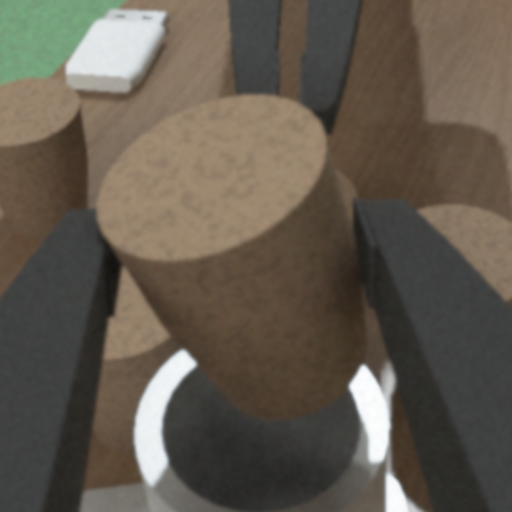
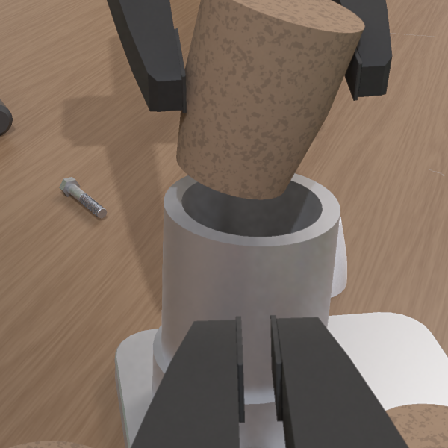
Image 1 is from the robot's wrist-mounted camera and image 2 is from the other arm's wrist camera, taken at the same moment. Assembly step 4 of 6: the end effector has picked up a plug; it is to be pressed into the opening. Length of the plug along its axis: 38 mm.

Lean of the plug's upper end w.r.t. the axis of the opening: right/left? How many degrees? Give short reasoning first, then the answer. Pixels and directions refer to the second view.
Bottom at [231, 171]
30 mm back along its center line: [273, 38]
If it were straight, that would be at [238, 33]
The difference has a component of 35.5 px right
At about 5.06 px/mm, that's 35.5 / 5.06 = 7.0 mm
Its upper end leans asin(7.0 / 30) = 13° that way, so its bottom points left
So: 13 degrees right
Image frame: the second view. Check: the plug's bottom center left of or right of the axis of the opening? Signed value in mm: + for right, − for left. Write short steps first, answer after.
Bottom at [231, 171], opening at [252, 202]
Gap along the axis ≈ 9.9 mm
Pushed straight in, it lands at [229, 212]
Its miss has a component of 22.3 px left
Scale that way ≈ 4.57 px/mm
Offset = 22.3 / 4.57 = 4.9 mm
So: -4.9
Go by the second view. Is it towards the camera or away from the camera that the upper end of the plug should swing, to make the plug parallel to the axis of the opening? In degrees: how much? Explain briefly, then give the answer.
If it were straight, the plug would be seen about 65° from end-on
It's seen about 67° from end-on
Its upper end leans 67 - 65 = 2° away from the camera, so its bottom points towards the camera
So: 2 degrees towards
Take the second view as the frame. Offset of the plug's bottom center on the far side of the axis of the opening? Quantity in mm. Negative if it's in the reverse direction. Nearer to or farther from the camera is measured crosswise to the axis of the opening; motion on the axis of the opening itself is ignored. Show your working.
The second view: bottom at [231, 171], opening at [252, 202]
The first view: bottom at [290, 352], opening at [260, 420]
Let g be the gap along the axis, d the offset away from the second view's camera, and s the offset to the right in the second view
s ≈ -4.9 mm
In the second view it looks 6.4 mm out along the axis: 0.89 g + 0.45 d + 0.01 s = 6.4
In the first view it looks 9.3 mm out along the axis: 0.6 g - 0.78 d + 0.17 s = 9.3
Solving: g = 9.9 mm, d = -5.3 mm
So: -5.3
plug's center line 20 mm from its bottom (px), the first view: [250, 262]
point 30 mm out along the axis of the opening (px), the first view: [244, 284]
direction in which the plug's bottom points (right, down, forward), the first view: [0.33, 0.78, 0.53]
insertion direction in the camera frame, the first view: [0.10, 0.82, 0.57]
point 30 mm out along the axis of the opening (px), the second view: [260, 73]
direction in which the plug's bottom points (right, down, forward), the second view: [-0.28, 0.86, 0.43]
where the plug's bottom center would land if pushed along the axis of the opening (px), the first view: [294, 394]
